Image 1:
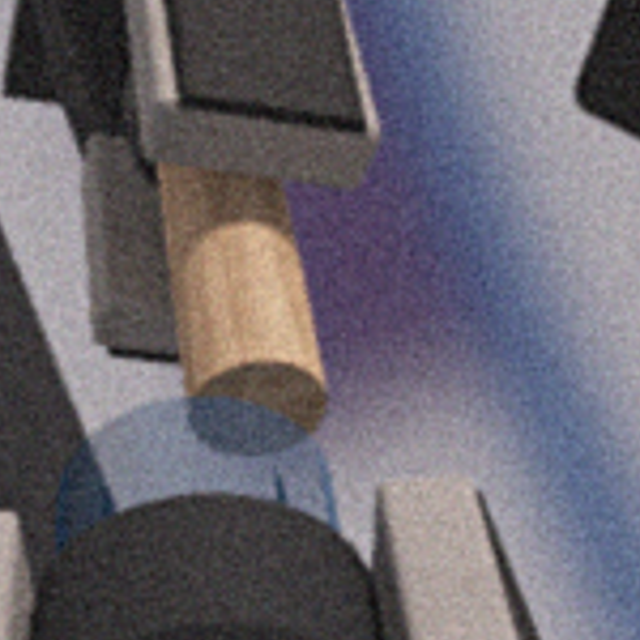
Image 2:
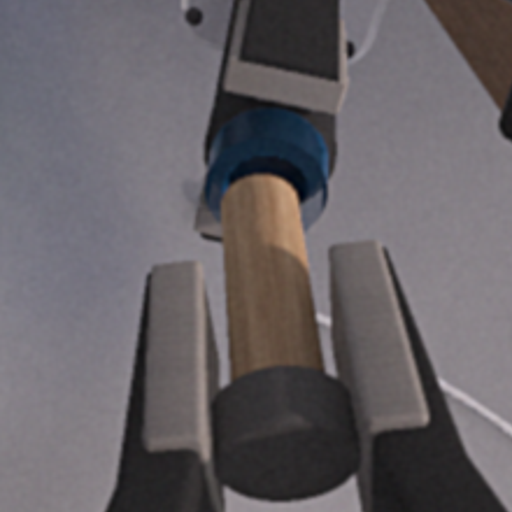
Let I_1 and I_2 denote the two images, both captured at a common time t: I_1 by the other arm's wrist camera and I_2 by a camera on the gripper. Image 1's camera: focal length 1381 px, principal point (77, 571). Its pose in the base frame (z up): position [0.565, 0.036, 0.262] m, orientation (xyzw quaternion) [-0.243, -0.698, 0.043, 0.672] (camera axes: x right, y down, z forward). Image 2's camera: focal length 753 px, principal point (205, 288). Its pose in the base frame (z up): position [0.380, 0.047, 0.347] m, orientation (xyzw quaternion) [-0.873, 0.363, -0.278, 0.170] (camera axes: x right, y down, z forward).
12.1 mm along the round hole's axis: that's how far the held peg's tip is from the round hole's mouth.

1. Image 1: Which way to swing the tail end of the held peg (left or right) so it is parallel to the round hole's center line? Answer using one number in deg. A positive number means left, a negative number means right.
-2

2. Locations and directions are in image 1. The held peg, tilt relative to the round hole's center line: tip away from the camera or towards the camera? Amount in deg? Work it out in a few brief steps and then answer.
Tip at (257, 410)
20 mm back along its center line: (230, 244)
If it were straight, that would be at (239, 269)
The difference has a component of 28.1 px towards the camera
At about 9.71 px/mm, that's 28.1 / 9.71 = 2.9 mm
Its tail end leans asin(2.9 / 20) = 8° that way, so its tip points away from the camera
Final answer: away, 8°

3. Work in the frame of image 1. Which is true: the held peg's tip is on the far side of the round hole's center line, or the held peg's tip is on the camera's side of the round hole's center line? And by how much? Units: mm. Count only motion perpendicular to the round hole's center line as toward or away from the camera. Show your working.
Image 1: tip at (257, 410), round hole at (194, 505)
Image 2: tip at (258, 206), round hole at (265, 192)
Let g be the gap along the axis, d the offset away from image 1's camera, and s the offset to the right in image 1
s ≈ 5.5 mm
In image 1 it looks 7.1 mm out along the axis: 0.68 g - 0.74 d + 0.03 s = 7.1
In image 2 it looks -0.7 mm across the axis (right is positive): -0.98 d + 0.18 s = -0.7
Solving: g = 12.1 mm, d = 1.7 mm
Final answer: far side, 1.7 mm

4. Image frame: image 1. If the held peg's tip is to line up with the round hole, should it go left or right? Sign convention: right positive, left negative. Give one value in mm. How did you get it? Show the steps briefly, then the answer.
Tip at (257, 410), round hole at (194, 505)
Gap along the axis ≈ 12.1 mm
Pushed straight in, it lands at (271, 514)
Its miss has a component of 75.6 px right
Scale that way ≈ 13.84 px/mm
Offset = 75.6 / 13.84 = 5.5 mm
Final answer: -5.5

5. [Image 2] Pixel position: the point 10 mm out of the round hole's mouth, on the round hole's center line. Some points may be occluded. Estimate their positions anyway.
(261, 230)

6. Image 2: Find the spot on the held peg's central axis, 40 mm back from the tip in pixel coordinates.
(285, 442)

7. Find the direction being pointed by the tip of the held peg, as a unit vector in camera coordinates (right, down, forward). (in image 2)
[-0.02, -0.70, 0.71]

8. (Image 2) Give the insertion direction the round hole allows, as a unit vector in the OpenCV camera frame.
[0.12, -0.66, 0.74]

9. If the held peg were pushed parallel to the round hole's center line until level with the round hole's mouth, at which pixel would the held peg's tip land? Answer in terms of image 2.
(263, 161)
